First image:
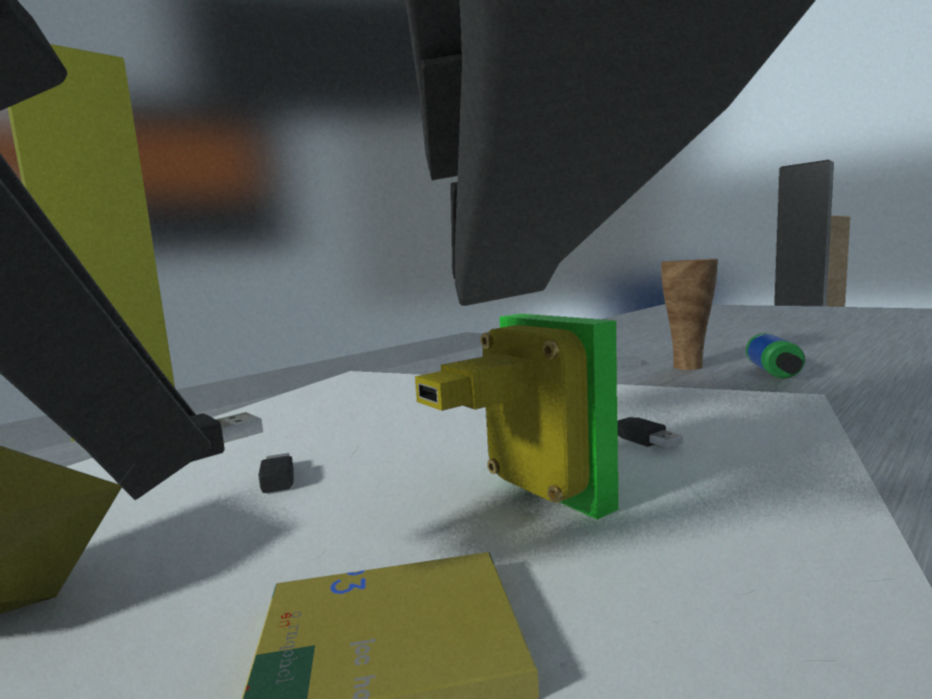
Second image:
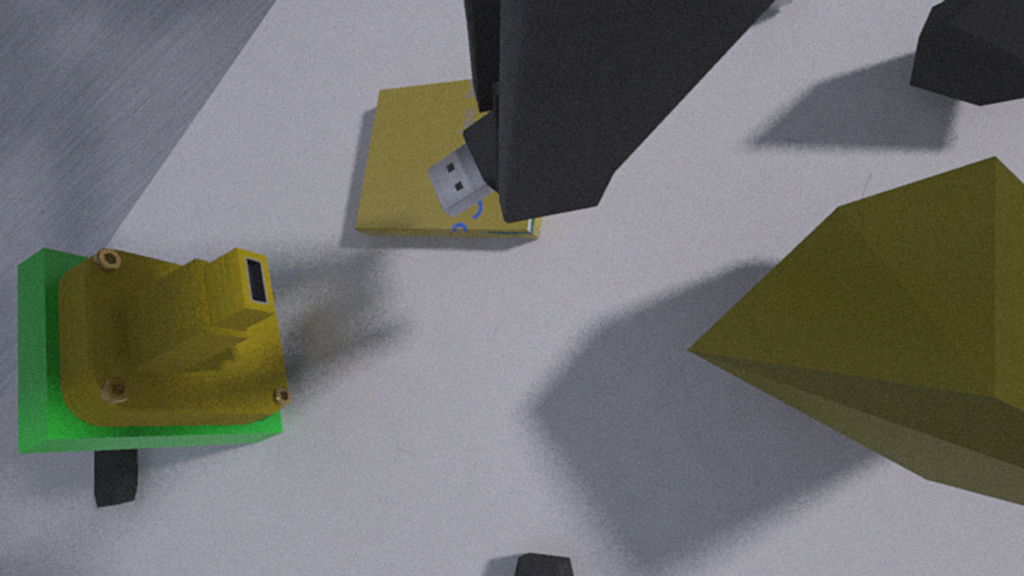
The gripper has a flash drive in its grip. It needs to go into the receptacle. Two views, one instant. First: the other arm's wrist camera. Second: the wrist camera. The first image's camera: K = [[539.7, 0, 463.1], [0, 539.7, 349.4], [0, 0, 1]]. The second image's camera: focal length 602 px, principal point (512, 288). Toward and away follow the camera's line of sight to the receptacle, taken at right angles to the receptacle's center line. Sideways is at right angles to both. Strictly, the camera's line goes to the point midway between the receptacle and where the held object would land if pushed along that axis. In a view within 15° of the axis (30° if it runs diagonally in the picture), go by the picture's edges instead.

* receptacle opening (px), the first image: (427, 393)
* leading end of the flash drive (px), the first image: (255, 421)
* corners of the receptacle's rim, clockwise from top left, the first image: (418, 384), (436, 389), (437, 402), (419, 396)
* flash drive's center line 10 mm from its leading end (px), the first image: (221, 430)
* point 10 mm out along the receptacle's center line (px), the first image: (403, 398)
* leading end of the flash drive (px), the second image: (439, 194)
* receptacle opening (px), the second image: (256, 280)
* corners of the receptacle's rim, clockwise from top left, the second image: (246, 258), (260, 262), (266, 303), (252, 300)
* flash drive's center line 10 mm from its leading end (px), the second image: (475, 170)
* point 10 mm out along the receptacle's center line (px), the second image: (283, 265)
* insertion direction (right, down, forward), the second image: [-0.86, 0.38, 0.34]
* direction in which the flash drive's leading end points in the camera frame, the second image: [-0.82, 0.49, 0.29]
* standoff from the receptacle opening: 59.7 mm
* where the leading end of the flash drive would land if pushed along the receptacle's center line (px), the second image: (252, 293)
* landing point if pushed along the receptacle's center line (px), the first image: (421, 385)

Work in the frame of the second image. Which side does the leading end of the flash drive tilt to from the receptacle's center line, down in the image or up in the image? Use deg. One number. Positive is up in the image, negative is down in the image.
-6

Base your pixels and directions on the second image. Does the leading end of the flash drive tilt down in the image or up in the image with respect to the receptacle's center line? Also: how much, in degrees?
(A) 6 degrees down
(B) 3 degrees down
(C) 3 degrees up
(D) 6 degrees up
A

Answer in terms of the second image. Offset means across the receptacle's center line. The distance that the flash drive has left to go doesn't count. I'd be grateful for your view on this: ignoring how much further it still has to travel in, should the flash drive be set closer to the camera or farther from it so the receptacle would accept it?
farther

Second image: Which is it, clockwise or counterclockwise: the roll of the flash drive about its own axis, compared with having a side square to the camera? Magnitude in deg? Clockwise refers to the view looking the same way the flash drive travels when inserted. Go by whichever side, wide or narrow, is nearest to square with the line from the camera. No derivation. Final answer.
clockwise, 34 degrees

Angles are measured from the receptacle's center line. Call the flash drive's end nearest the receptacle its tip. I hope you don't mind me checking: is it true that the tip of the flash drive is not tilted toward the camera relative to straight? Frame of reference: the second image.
No

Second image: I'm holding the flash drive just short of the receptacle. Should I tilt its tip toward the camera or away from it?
Away from the camera.

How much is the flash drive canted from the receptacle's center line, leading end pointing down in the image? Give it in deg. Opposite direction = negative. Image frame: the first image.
-2
